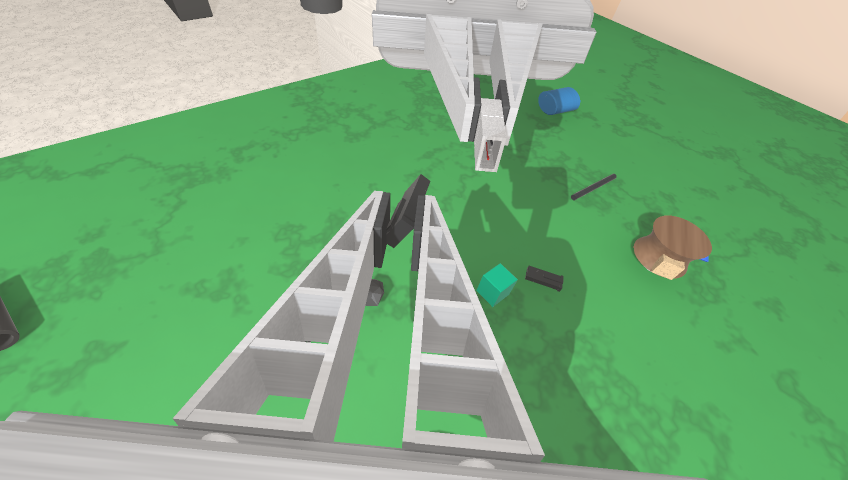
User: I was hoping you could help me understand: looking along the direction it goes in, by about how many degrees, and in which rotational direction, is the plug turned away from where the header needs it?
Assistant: 31° clockwise
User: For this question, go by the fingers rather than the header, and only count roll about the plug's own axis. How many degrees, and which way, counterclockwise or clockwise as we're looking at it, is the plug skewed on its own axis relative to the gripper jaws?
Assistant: 31 degrees clockwise
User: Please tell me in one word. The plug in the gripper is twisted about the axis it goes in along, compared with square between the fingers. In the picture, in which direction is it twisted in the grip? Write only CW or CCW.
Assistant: CW
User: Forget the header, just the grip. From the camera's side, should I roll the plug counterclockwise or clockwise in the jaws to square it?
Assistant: counterclockwise
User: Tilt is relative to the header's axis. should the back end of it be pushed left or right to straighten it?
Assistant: right
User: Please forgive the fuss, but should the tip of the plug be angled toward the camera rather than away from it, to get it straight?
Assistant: Yes
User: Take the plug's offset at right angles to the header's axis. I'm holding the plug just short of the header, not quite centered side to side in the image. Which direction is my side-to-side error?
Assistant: Leftward.
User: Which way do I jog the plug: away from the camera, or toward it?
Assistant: toward
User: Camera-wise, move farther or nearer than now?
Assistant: Nearer
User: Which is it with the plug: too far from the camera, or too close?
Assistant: Too far from the camera, 14 mm.
